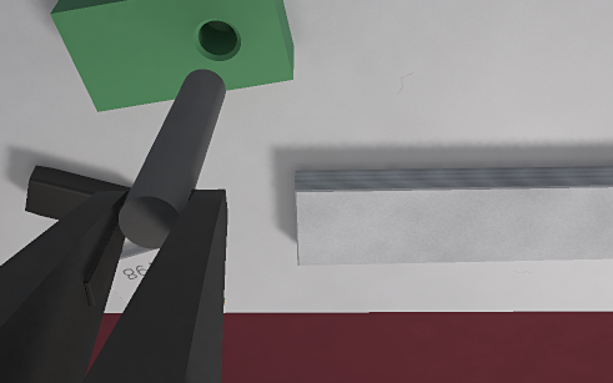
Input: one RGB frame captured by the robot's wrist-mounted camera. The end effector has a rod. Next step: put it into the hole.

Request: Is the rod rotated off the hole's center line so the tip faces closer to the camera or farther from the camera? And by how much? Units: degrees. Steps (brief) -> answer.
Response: Tip at (204, 89)
50 mm back along its center line: (168, 177)
If it were straight, that would be at (178, 212)
The difference has a component of 30.4 px closer to the camera
At about 3.51 px/mm, that's 30.4 / 3.51 = 8.7 mm
Its back end leans asin(8.7 / 50) = 10° that way, so its tip points farther from the camera
Final answer: farther, 10°

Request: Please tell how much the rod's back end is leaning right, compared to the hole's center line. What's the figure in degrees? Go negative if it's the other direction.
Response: -4

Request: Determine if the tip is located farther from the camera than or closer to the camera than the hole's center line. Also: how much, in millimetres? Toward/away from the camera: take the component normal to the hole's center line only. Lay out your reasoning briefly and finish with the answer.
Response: Tip at (204, 89), hole at (217, 40)
Gap along the axis ≈ 27.8 mm
Pushed straight in, it lands at (214, 40)
Its miss has a component of 0.7 px farther from the camera
Scale that way ≈ 2.93 px/mm
Offset = 0.7 / 2.93 = 0.2 mm
Final answer: farther, 0.2 mm
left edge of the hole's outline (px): (197, 35)
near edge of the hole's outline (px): (220, 23)
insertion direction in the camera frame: [-0.05, -0.65, 0.76]
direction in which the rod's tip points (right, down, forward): [-0.03, -0.50, 0.87]
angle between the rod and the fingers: 0°
